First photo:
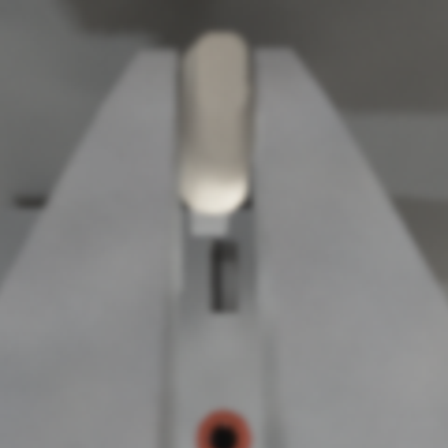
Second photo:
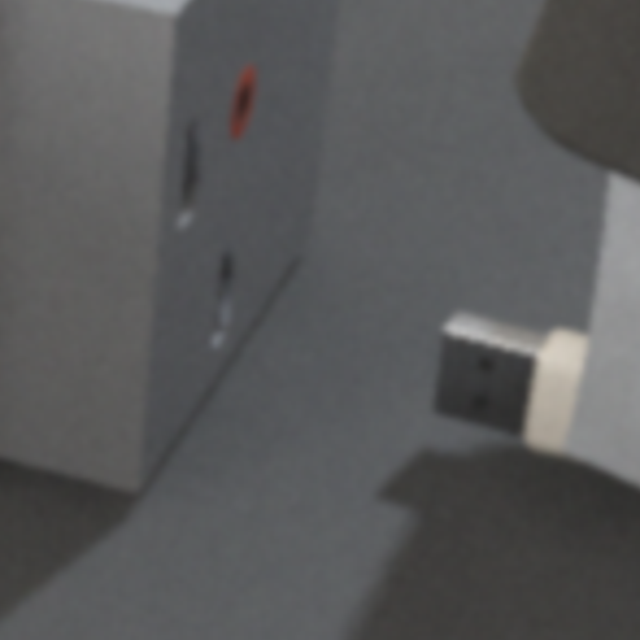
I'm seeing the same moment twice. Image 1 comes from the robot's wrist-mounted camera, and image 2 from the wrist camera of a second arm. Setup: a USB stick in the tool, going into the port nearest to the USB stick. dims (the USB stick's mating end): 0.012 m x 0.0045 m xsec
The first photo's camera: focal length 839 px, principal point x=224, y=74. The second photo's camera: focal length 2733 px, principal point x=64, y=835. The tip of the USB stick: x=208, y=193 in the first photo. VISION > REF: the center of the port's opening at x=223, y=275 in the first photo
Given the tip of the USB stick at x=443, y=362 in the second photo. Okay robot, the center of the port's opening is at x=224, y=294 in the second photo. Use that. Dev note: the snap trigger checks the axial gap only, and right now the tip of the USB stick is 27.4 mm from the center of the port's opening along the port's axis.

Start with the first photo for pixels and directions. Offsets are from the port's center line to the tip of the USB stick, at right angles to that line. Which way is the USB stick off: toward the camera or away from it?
Away from the camera, 3 mm.
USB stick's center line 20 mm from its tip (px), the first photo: x=215, y=130
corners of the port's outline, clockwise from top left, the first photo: x=209, y=238, x=238, y=238, x=239, y=313, x=208, y=313
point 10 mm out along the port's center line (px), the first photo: x=223, y=255
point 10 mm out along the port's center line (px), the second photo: x=303, y=314
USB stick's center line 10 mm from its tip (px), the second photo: x=523, y=383
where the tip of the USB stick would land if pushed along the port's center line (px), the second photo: x=227, y=309
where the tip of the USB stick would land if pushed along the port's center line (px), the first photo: x=211, y=256
